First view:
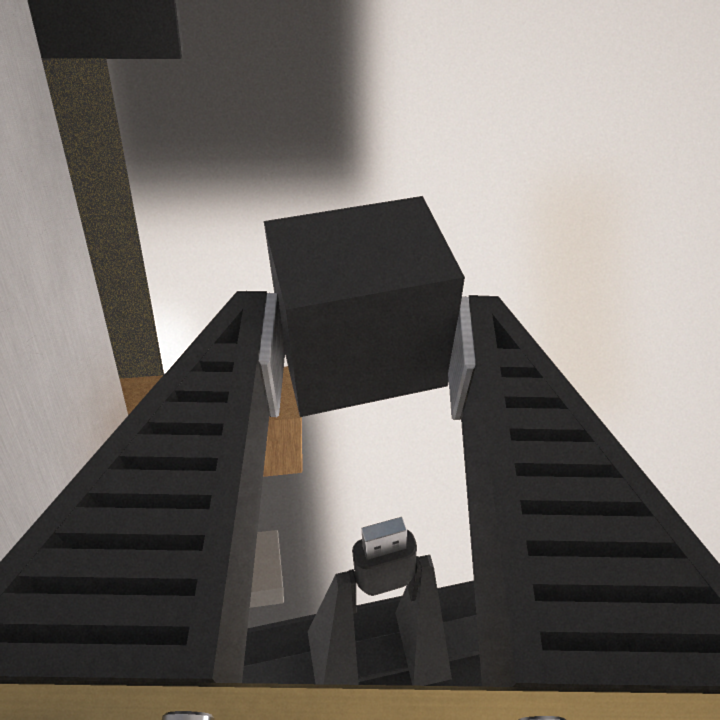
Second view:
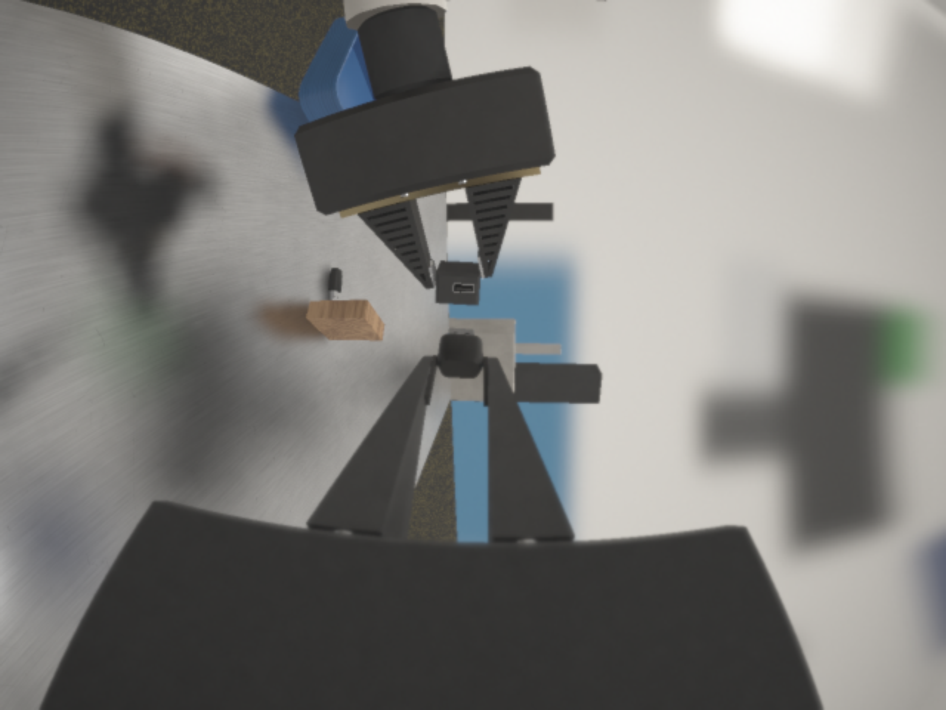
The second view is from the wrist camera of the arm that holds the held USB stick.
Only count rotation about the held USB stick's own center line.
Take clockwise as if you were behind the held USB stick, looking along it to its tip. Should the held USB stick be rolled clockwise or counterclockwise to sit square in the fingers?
counterclockwise
